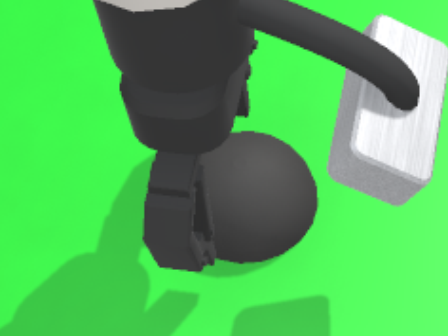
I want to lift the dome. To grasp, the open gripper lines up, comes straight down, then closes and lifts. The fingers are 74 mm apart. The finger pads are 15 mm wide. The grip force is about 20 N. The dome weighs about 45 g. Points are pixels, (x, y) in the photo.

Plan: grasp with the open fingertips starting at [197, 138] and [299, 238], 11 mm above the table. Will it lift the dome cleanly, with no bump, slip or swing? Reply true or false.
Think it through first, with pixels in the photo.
Way in: clear.
The fingers overlap it by 22 mm from their tips.
Width at the pads: 61 mm
Once gripped, the pads press on it about 20° from head-on.
Weight: about 45 g
Center of mass: [245, 187], 1 mm horizontally from the middle of where it's gripped
The pads can hold that.
Answer: true
